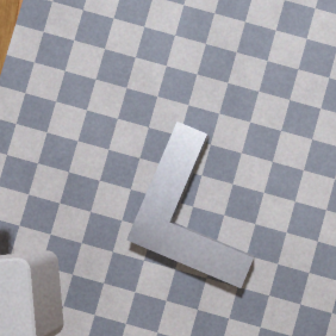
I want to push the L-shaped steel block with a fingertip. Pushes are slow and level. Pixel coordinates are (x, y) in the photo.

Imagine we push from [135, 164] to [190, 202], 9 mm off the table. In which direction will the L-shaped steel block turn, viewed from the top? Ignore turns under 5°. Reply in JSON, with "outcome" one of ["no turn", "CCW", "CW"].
{"outcome": "CW"}

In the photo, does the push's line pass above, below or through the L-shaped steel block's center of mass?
Above it

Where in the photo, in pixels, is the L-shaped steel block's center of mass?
[184, 214]

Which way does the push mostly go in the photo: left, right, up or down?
right
